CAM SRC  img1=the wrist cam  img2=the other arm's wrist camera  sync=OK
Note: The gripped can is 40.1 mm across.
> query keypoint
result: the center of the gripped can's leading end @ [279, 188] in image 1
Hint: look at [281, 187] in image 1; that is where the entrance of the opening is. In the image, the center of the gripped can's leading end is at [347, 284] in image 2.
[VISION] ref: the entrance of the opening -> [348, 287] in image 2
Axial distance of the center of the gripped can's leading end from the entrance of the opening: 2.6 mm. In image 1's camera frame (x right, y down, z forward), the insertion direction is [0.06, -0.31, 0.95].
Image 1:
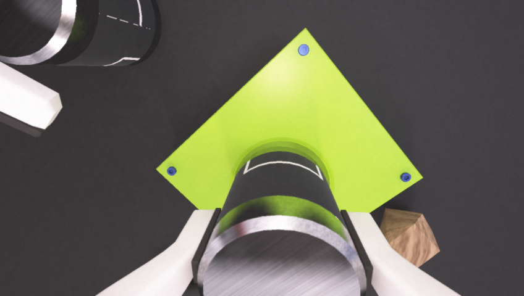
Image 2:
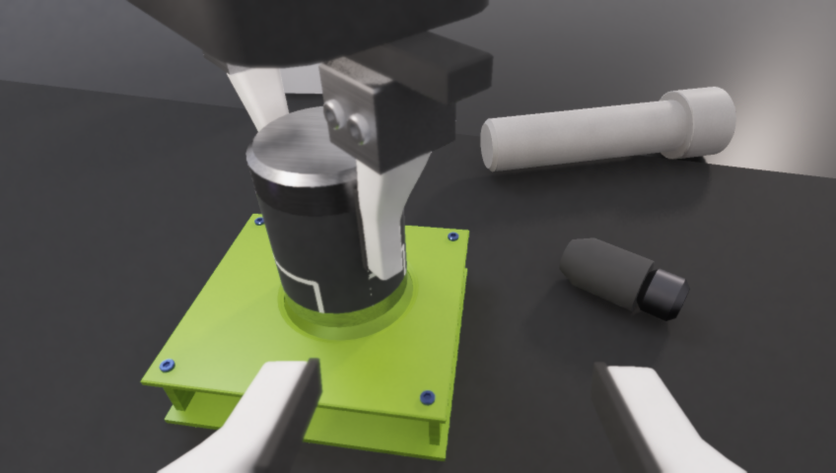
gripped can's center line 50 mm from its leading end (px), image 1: [279, 279]
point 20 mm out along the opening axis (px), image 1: [281, 211]
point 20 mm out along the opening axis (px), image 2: [341, 241]
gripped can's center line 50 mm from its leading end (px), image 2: [325, 152]
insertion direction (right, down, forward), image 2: [0.02, 0.77, 0.64]
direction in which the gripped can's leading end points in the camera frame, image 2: [0.03, 0.77, 0.64]
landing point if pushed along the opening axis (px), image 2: [348, 289]
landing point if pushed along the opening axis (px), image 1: [279, 186]
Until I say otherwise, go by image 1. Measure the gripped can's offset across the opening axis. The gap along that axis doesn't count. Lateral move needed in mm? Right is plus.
0.7 mm
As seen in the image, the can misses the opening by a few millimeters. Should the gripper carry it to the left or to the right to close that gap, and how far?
To the right, 0.7 mm
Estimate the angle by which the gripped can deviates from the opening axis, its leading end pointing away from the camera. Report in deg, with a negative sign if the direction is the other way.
0
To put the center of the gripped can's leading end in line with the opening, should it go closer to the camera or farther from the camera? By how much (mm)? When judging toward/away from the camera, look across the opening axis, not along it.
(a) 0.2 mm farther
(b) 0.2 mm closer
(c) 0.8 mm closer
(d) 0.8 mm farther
d
